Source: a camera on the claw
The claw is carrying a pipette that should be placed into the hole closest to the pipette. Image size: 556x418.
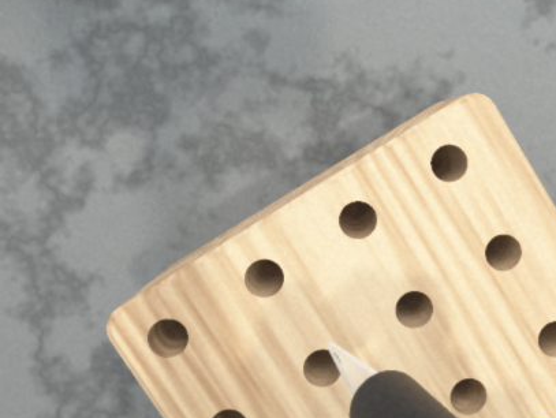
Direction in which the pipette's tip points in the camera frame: [-0.36, -0.02, 0.93]
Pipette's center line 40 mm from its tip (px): (392, 414)
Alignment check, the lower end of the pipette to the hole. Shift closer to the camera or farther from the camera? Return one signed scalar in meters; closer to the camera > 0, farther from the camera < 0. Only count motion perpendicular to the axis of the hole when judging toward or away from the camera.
-0.0054
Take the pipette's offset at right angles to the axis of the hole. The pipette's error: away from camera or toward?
Toward the camera.
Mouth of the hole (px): (322, 368)
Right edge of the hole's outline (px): (341, 368)
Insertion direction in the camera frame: [-0.13, -0.04, 0.99]
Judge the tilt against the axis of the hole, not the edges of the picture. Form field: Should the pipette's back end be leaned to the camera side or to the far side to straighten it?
The back end should be leaned 2° to the far side.
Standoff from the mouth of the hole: 0.0026 m
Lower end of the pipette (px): (330, 345)
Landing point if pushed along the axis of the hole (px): (330, 342)
